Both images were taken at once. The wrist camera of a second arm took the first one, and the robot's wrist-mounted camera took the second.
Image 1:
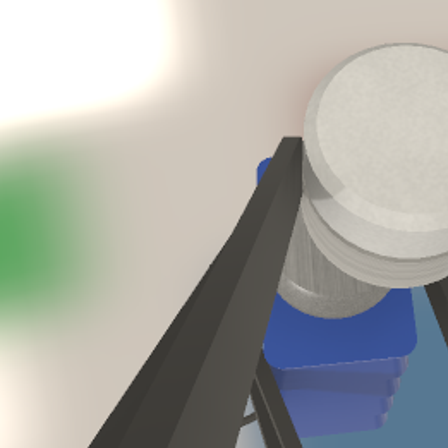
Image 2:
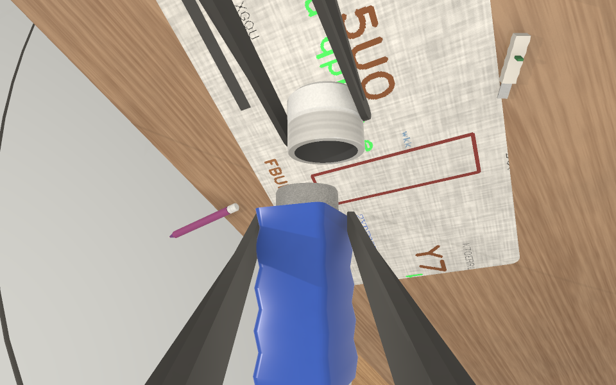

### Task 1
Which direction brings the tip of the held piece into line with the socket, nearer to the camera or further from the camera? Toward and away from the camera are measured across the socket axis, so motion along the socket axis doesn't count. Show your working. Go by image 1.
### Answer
Image 1: tip at [336, 230], socket at [396, 197]
Image 2: tip at [306, 190], socket at [326, 152]
Let g be the gap along the axis, d the offset away from image 1's camera, and s the offset to the right in image 1
s ≈ -9.1 mm
In image 1 it looks 8.0 mm out along the axis: 0.44 g - 0.9 d - 0.06 s = 8.0
In image 2 it looks 15.0 mm out along the axis: 0.94 g + 0.29 d - 0.19 s = 15.0
Solving: g = 14.5 mm, d = -1.2 mm
So: Further
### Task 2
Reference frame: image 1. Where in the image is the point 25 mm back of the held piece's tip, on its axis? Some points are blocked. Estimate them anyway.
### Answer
[330, 281]
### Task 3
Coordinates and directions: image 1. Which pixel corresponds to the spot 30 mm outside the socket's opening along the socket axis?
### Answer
[380, 265]
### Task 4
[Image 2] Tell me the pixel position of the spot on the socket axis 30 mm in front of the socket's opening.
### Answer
[328, 226]
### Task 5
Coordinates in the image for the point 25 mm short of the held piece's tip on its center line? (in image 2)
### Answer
[308, 252]
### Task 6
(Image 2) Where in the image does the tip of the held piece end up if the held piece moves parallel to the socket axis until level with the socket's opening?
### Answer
[306, 156]
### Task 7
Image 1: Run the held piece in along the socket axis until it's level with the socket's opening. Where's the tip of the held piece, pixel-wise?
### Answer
[340, 194]
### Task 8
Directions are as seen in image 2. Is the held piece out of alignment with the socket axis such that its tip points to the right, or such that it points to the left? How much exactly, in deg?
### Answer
0 deg
